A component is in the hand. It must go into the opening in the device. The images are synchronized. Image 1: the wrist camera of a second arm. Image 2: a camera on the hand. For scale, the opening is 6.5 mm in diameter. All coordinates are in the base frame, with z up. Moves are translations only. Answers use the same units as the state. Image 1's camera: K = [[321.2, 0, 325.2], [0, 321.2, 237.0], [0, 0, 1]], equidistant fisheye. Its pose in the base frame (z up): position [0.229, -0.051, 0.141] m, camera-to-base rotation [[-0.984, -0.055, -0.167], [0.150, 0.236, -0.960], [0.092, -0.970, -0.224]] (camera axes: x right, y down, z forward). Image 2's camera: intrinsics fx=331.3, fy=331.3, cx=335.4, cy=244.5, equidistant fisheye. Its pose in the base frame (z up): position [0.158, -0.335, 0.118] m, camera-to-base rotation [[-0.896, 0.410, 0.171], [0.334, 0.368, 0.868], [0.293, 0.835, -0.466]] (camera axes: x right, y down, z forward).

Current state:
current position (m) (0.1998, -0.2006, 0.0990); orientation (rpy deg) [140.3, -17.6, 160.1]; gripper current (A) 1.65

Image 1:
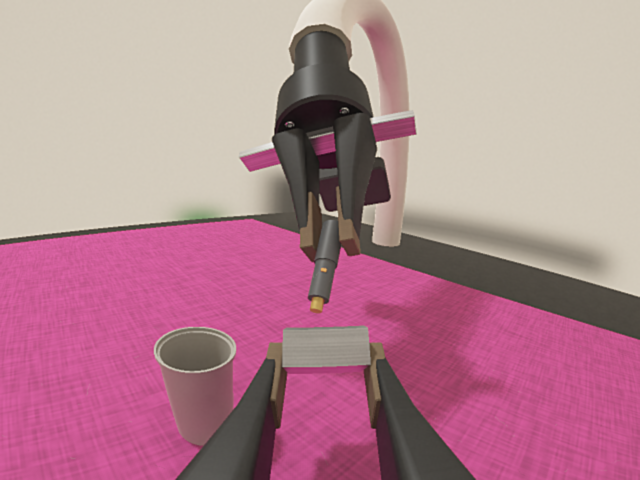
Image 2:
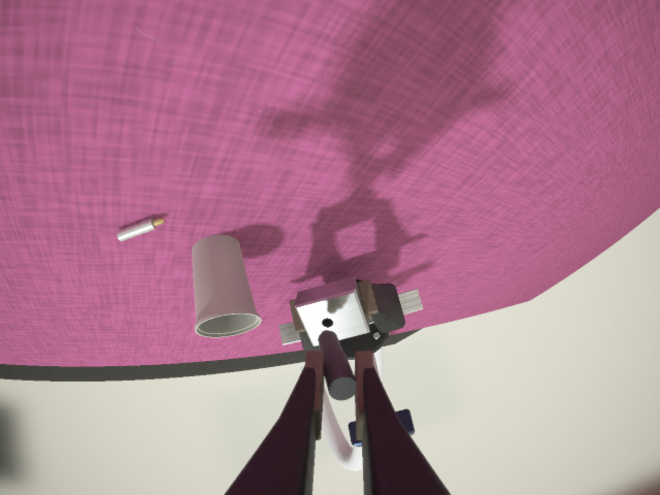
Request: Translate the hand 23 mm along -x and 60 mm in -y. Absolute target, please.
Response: (0.1768, -0.2606, 0.0990)
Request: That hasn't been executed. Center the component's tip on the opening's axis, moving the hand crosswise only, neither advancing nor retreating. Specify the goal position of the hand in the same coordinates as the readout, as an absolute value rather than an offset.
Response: (0.1996, -0.2003, 0.0992)
